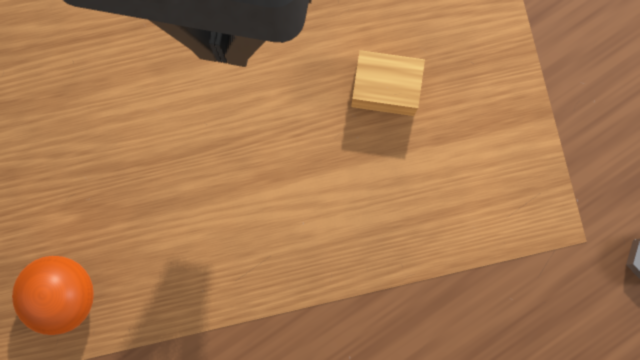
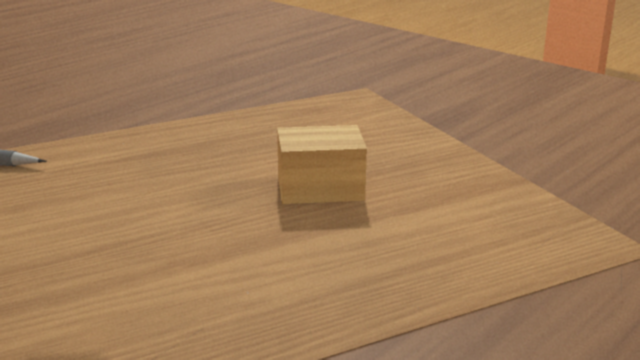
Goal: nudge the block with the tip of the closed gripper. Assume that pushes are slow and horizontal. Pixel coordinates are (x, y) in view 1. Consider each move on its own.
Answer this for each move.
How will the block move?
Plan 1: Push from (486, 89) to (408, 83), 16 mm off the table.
It slides along with almost no turn.
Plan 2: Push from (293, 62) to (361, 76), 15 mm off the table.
It slides along with almost no turn.
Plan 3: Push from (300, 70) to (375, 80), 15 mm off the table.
It slides along with almost no turn.
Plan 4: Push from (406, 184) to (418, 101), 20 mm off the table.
It slides, and turns counterclockwise by about 25° (seen from above).
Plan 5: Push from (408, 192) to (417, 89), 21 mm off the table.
It slides, and turns counterclockwise by about 35° (seen from above).
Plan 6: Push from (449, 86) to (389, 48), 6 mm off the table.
It slides, and turns counterclockwise by about 50° (seen from above).
